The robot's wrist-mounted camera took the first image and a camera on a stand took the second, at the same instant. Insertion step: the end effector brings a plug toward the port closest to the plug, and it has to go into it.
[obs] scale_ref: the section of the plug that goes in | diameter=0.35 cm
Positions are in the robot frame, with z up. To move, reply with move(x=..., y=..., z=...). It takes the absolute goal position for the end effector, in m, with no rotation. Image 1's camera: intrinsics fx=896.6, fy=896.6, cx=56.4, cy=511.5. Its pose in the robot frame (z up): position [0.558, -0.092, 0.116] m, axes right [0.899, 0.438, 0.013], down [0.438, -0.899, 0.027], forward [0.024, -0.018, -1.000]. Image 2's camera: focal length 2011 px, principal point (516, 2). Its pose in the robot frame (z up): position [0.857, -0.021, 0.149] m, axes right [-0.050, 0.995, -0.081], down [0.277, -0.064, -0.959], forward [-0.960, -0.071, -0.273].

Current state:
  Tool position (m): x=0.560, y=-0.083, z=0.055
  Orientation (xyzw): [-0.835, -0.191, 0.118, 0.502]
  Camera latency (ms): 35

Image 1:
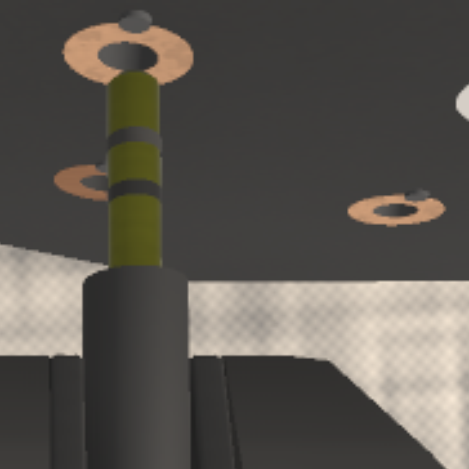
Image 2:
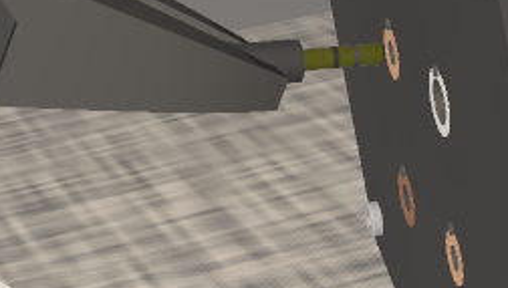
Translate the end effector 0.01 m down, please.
move(x=0.560, y=-0.083, z=0.045)
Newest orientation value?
[-0.835, -0.191, 0.118, 0.502]
